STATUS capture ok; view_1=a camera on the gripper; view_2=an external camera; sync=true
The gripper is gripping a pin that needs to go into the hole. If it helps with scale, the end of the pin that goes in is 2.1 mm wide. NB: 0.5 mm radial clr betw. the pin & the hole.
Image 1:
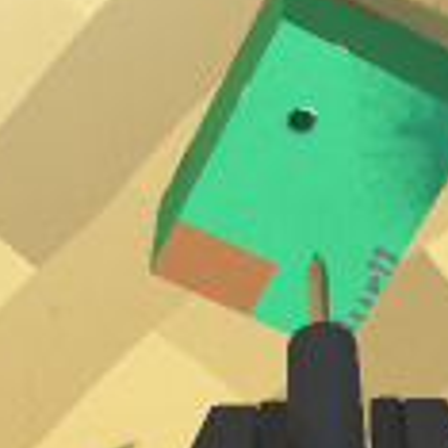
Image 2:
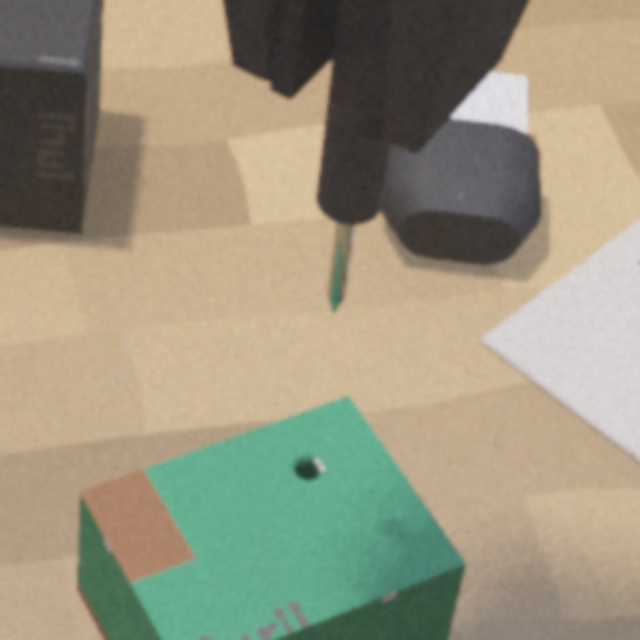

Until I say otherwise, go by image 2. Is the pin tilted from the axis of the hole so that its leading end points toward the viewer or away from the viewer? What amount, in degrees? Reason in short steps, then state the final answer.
If it were straight, the pin would be seen about 42° from end-on
It's seen about 39° from end-on
Its rear end leans 42 - 39 = 3° toward the viewer, so its leading end points away from the viewer
Answer: Away, 3°

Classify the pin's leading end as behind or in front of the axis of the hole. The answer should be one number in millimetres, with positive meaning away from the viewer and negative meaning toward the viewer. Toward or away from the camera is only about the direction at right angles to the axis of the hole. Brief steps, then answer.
Image 2: leading end at (333, 312), hole at (307, 468)
Image 1: leading end at (316, 254), hole at (302, 122)
Let g be the gap along the axis, d the offset away from image 2's camera, and s the offset to the right in image 2
s ≈ 0.3 mm
In image 2 it looks 16.6 mm out along the axis: 0.61 g + 0.79 d = 16.6
In image 1 it looks 13.3 mm out along the axis: 0.39 g - 0.83 d - 0.41 s = 13.3
Solving: g = 29.9 mm, d = -2.1 mm
Answer: -2.1
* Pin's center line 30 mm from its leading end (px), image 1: (326, 424)
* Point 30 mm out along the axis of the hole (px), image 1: (303, 238)
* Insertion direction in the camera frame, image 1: [-0.04, -0.54, 0.84]
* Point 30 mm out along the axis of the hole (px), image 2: (333, 296)
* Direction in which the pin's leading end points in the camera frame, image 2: [0.02, 0.71, 0.70]
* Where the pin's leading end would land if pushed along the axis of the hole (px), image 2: (308, 484)
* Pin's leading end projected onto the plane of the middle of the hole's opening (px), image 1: (313, 137)

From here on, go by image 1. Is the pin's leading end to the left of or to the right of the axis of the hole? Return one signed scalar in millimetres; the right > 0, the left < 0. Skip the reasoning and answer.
+1.3

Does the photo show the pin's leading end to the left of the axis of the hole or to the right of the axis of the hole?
Right

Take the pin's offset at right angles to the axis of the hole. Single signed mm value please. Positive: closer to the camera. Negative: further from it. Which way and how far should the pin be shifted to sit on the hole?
1.9

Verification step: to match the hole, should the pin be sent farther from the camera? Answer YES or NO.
NO

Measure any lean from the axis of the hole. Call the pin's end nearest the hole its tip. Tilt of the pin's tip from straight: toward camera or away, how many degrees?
Toward, 3°

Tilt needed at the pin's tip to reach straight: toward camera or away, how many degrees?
Away, 3°
